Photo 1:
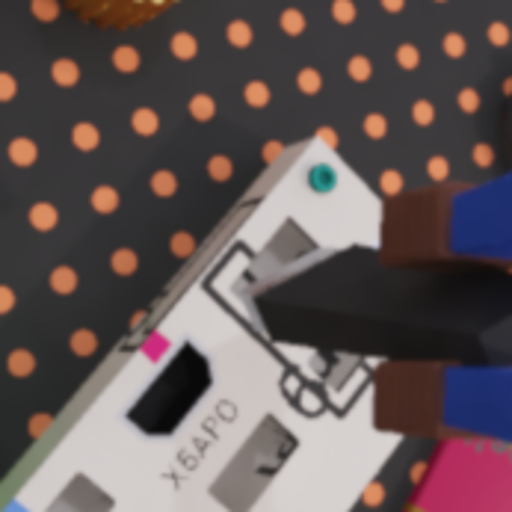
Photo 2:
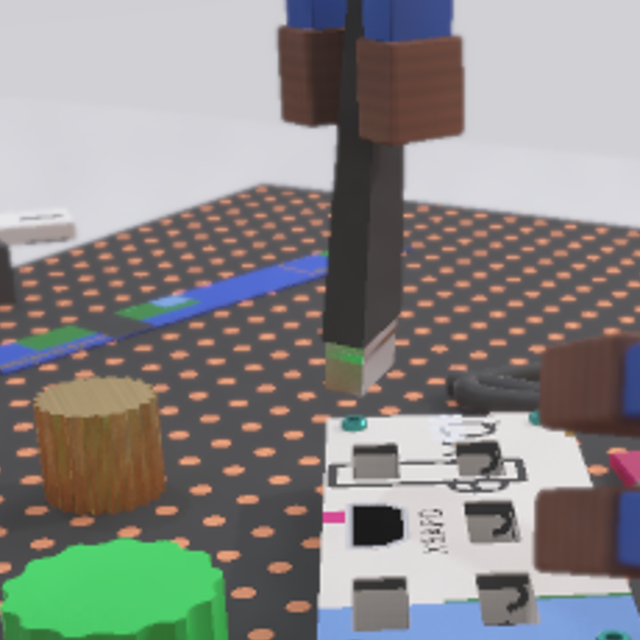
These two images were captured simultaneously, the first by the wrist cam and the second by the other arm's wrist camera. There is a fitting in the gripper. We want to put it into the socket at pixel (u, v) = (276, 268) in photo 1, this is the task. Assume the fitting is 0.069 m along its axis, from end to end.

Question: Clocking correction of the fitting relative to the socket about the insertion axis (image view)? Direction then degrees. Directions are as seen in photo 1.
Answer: CCW 21 deg

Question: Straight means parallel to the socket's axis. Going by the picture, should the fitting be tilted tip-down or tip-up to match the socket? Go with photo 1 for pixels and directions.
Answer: tip-down

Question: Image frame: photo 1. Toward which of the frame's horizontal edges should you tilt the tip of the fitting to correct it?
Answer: Toward the bottom edge

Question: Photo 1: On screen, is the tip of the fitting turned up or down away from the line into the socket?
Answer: up

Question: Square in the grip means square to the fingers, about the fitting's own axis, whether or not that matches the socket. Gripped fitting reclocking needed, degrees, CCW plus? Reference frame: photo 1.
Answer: -31°

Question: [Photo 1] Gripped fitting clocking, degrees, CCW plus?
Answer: +31°

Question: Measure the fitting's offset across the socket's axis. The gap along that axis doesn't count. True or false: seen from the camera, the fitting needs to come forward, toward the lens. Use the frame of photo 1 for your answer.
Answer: False

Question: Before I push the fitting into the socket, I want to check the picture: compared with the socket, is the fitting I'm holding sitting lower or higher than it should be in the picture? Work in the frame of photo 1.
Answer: lower

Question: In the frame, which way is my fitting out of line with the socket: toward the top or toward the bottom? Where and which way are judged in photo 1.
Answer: bottom
